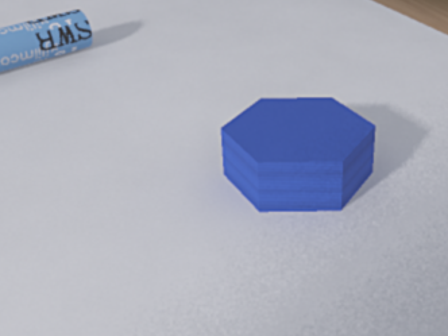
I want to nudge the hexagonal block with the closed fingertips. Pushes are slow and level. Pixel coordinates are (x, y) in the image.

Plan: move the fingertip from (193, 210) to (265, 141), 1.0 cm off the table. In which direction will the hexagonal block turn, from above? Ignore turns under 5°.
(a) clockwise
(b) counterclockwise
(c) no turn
a
